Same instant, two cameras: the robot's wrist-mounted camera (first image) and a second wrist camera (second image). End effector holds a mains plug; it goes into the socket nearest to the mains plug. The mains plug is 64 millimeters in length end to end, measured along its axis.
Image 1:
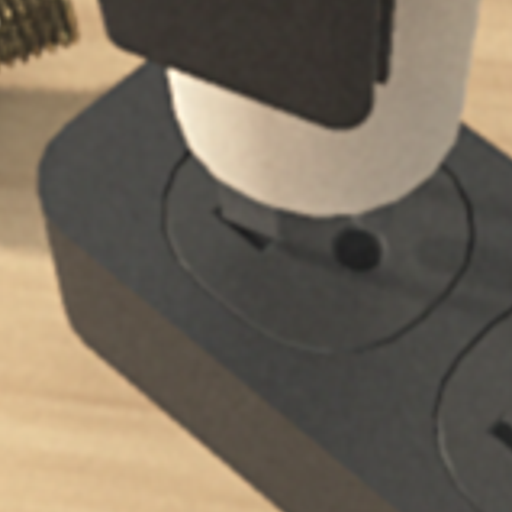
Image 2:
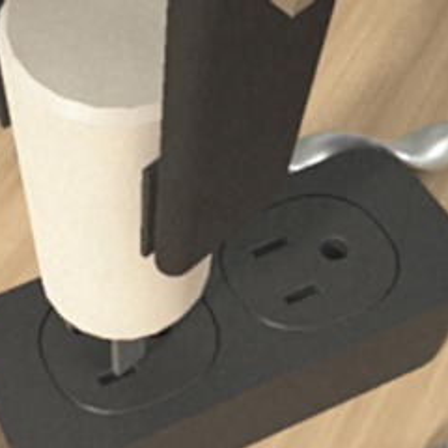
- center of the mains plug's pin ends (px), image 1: (321, 193)
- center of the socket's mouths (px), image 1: (319, 216)
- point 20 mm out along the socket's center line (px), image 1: (330, 94)
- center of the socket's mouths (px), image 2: (128, 336)
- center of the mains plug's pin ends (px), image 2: (125, 324)
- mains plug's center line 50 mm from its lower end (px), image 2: (123, 118)
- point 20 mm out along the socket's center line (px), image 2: (119, 267)
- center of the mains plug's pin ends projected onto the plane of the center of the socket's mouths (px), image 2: (127, 336)
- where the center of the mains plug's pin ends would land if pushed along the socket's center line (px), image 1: (319, 215)

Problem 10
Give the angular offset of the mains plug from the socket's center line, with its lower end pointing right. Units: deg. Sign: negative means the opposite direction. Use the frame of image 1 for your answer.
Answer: 3

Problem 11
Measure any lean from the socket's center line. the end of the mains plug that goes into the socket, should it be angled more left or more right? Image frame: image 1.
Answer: left

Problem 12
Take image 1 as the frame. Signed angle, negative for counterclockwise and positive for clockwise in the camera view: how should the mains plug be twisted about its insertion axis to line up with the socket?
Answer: 18°

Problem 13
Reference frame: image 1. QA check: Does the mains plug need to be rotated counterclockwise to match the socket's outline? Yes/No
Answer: No

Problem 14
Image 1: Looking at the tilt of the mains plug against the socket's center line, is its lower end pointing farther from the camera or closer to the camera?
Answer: farther
